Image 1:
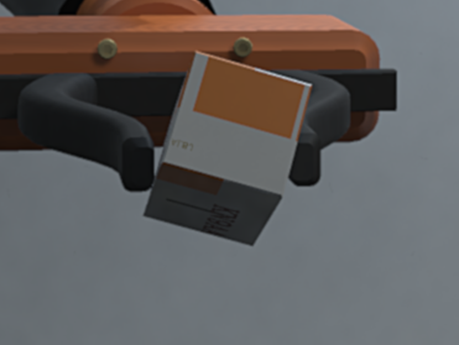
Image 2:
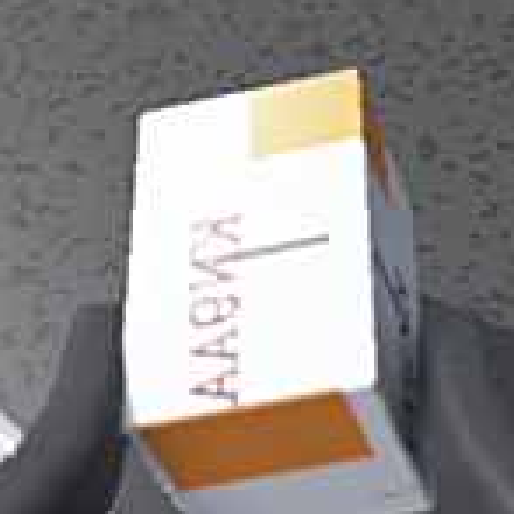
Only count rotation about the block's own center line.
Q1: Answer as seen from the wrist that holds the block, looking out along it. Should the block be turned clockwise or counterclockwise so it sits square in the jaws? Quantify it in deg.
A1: Clockwise, 18°
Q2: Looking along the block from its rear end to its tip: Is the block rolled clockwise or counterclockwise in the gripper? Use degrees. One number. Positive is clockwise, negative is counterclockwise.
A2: -18
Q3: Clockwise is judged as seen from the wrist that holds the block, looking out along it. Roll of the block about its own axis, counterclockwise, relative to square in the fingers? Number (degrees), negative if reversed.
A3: 18
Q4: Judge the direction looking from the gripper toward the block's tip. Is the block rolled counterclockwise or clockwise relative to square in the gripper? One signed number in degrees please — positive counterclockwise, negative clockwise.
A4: 18
